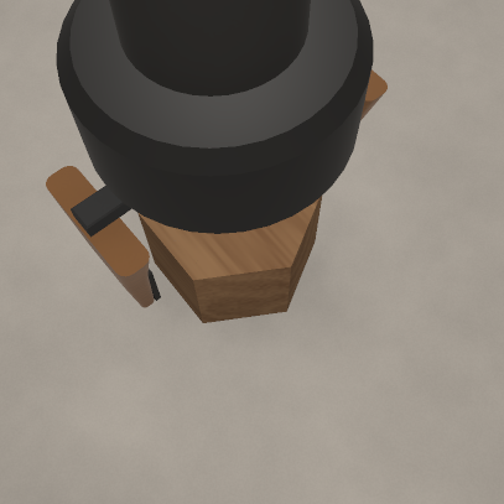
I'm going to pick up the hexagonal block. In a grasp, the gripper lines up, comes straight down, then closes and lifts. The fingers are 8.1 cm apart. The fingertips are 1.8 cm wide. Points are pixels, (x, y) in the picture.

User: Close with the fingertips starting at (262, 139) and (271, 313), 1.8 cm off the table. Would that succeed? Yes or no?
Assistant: Yes
